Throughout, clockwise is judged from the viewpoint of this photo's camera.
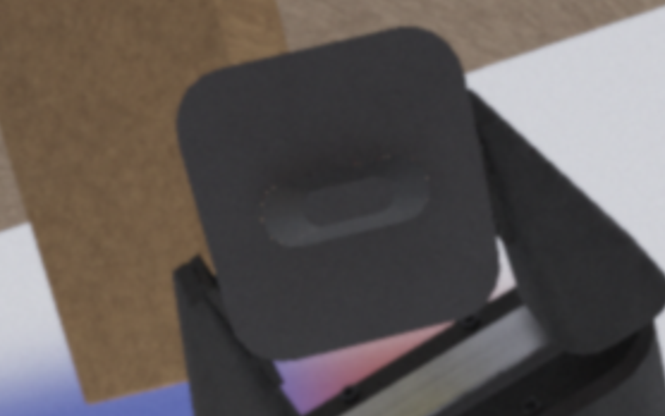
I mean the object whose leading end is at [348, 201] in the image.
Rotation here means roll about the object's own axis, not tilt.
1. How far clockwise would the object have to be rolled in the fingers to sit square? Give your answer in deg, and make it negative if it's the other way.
-17
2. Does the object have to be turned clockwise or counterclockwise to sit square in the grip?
counterclockwise
